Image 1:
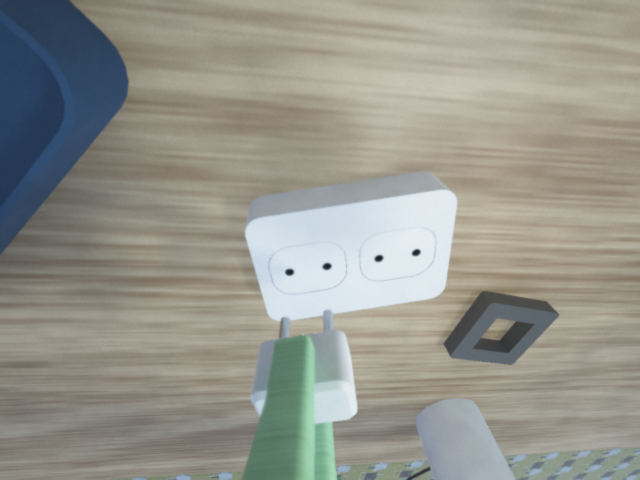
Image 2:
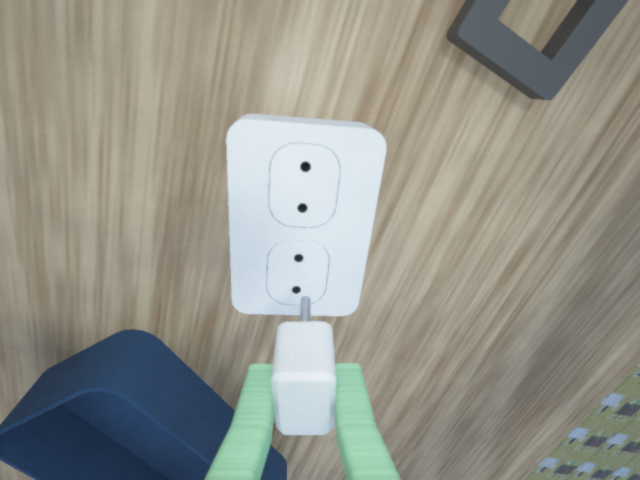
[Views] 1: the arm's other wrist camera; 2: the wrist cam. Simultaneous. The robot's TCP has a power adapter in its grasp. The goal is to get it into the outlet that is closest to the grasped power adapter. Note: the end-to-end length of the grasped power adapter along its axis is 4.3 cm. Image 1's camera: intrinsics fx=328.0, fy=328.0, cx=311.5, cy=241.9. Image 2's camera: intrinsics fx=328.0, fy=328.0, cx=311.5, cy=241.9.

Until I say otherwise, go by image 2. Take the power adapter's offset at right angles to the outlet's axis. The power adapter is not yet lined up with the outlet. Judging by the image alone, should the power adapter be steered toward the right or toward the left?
Toward the left
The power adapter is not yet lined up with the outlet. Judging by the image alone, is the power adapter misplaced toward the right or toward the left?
Toward the right
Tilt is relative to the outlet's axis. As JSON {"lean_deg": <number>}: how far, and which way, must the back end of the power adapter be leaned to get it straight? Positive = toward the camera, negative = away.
{"lean_deg": 4}
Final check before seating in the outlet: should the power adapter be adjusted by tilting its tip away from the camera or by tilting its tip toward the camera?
It should be adjusted by tilting its tip 4° away from the camera.
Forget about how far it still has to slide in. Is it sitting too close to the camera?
No
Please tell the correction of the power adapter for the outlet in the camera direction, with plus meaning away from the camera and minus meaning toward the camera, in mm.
-4 mm
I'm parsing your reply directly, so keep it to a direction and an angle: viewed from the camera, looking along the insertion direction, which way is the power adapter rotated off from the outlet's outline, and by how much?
counterclockwise 5°
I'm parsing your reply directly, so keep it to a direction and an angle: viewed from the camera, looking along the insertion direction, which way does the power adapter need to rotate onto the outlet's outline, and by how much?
clockwise 5°
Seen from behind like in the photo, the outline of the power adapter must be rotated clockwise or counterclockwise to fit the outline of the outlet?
clockwise
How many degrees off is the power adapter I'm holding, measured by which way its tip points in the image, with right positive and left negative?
4°
